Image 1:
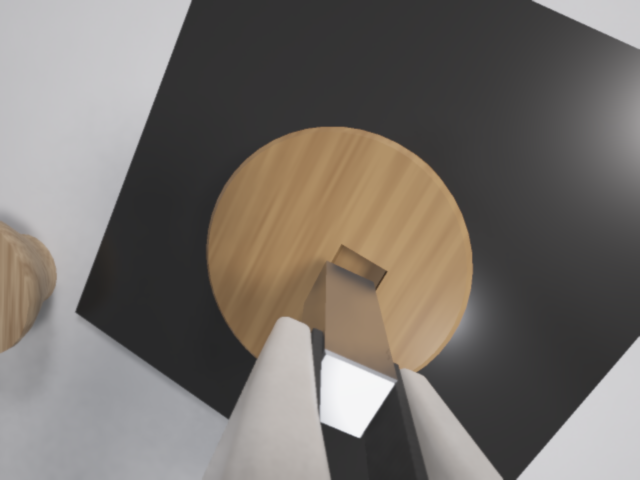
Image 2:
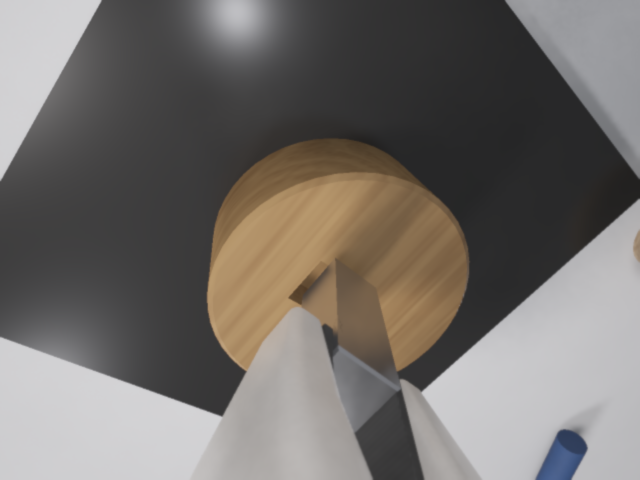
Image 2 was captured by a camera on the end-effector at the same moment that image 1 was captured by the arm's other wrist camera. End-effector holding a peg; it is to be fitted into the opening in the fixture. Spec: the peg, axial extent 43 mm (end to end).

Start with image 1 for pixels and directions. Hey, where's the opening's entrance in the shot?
(351, 279)
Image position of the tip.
(338, 291)
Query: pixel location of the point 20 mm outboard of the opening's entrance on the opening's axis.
(336, 302)
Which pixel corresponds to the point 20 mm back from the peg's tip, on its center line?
(340, 329)
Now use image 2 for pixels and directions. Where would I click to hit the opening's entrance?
(324, 291)
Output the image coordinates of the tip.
(339, 290)
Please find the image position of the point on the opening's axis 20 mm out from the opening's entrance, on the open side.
(339, 339)
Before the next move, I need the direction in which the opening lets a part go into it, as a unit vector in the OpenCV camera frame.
[-0.18, -0.47, 0.87]
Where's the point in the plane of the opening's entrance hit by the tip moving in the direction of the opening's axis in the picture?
(336, 283)
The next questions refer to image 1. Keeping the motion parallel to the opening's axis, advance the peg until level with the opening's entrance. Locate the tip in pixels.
(340, 288)
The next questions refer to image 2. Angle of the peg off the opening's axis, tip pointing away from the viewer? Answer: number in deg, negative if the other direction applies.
13.6
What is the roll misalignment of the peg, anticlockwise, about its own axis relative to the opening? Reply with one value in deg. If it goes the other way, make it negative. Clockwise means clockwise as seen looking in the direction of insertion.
1.4
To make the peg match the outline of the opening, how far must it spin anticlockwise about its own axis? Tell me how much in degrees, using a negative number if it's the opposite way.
-1.4
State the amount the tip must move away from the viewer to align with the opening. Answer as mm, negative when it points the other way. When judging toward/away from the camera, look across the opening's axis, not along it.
1.1
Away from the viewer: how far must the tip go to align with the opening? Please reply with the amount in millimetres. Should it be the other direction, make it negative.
1.1
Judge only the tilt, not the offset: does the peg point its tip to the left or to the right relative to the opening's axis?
Right
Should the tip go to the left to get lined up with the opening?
Yes
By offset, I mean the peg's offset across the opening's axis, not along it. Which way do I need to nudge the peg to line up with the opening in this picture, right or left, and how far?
Left, 4.1 mm
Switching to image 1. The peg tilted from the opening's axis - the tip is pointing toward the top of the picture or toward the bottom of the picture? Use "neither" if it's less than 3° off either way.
Up
